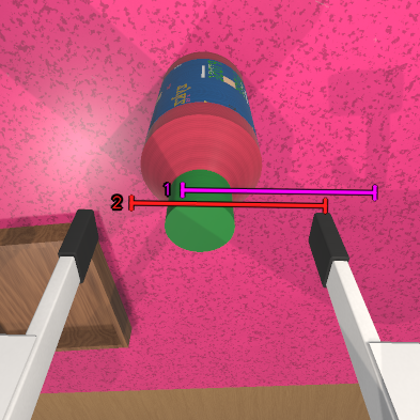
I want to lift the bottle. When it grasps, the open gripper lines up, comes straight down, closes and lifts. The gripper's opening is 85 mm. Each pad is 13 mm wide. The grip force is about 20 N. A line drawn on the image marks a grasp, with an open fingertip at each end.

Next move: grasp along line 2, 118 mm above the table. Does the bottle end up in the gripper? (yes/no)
yes
